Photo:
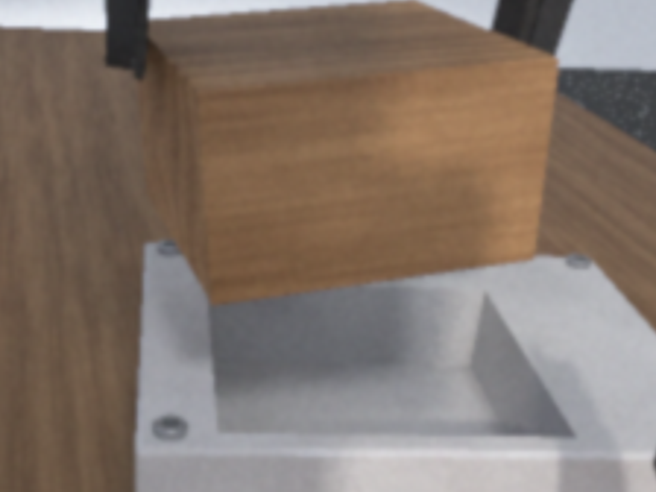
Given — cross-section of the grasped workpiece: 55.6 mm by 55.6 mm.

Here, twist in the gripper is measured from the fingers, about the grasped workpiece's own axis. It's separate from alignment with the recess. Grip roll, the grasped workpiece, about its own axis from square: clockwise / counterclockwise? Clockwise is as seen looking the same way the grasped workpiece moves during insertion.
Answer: counterclockwise

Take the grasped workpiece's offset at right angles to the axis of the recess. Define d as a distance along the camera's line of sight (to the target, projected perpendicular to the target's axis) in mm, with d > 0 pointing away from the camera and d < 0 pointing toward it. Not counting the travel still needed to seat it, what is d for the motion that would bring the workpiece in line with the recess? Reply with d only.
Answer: -3.1

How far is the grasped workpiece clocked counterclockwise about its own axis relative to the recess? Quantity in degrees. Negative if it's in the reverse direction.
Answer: 11

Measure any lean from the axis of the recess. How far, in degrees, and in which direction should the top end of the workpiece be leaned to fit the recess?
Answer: 5° to the right

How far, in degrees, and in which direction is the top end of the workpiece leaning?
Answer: 5° to the left
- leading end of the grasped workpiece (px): [324, 225]
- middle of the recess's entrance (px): [371, 350]
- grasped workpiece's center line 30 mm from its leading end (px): [324, 51]
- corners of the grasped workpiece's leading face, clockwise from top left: [147, 195], [406, 165], [533, 261], [211, 306]
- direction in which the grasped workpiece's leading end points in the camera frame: [0.02, 0.82, 0.57]
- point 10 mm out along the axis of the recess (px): [377, 303]
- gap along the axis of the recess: 22.8 mm
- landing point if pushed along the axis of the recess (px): [313, 337]
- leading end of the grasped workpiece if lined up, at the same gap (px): [386, 237]
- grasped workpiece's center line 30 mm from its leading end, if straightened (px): [341, 51]
